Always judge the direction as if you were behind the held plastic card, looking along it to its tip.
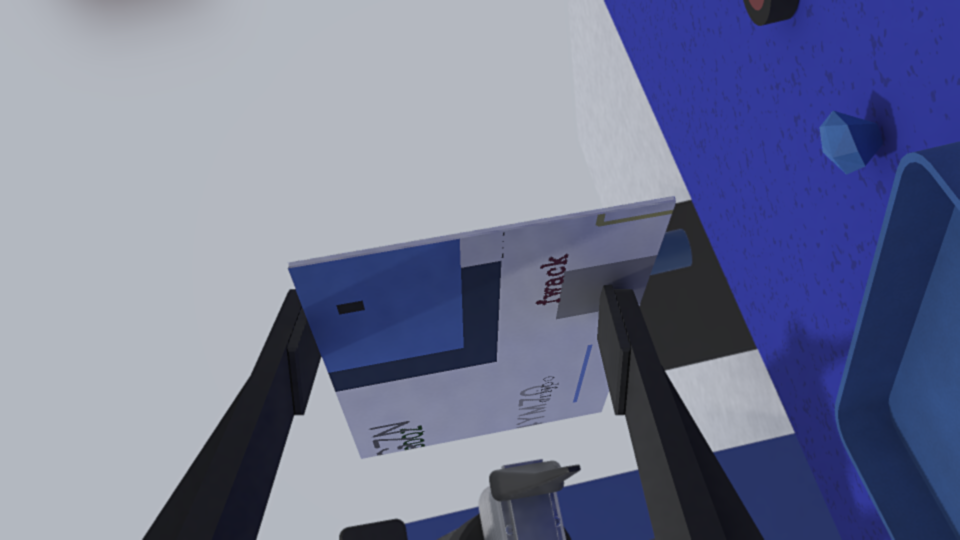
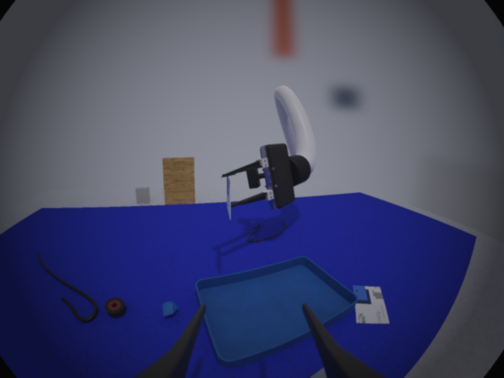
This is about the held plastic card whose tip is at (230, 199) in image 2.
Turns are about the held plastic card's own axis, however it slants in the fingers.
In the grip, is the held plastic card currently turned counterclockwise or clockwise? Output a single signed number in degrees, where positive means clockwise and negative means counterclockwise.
-11
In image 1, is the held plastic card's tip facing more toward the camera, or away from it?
away
